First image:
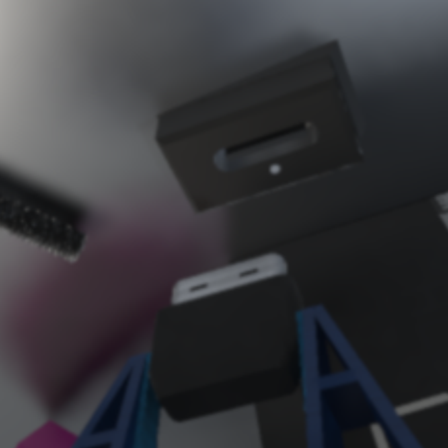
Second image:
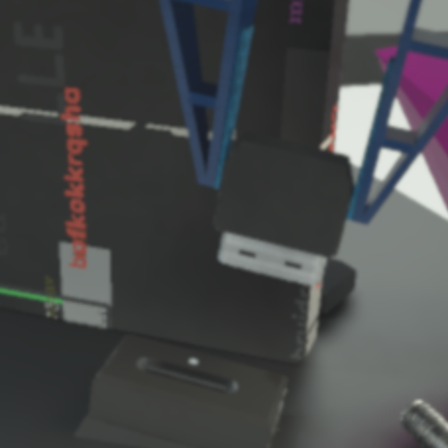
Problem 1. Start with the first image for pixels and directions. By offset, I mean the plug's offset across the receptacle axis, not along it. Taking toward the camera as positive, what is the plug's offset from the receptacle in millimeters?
-13.7 mm

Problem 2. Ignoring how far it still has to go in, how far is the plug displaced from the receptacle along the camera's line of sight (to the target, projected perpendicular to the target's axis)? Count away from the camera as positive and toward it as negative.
+13.7 mm

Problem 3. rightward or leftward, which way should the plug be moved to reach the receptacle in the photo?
rightward

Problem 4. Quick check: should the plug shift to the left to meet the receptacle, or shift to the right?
It should shift to the right.
